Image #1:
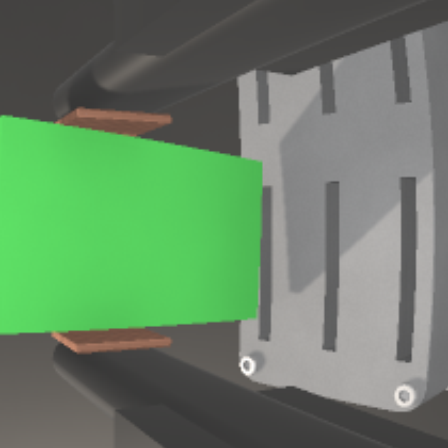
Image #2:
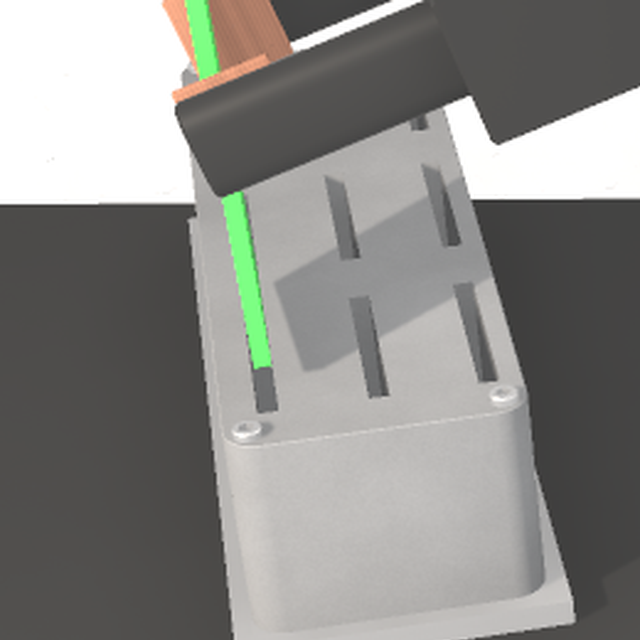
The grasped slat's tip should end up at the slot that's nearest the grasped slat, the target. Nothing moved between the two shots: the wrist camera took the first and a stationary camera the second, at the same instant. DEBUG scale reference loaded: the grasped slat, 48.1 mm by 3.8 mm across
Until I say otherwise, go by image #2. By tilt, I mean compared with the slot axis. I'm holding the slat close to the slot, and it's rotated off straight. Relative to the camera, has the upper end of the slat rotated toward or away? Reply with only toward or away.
away
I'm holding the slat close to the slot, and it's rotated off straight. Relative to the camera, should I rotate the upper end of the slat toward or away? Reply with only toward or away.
toward
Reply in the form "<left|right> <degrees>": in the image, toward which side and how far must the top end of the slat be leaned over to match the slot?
right 2
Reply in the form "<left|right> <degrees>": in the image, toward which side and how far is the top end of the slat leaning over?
left 2
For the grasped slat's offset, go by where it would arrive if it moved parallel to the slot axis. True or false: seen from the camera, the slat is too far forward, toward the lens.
False
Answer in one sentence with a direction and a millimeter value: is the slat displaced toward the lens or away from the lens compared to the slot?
It is displaced 8 mm away from the lens.
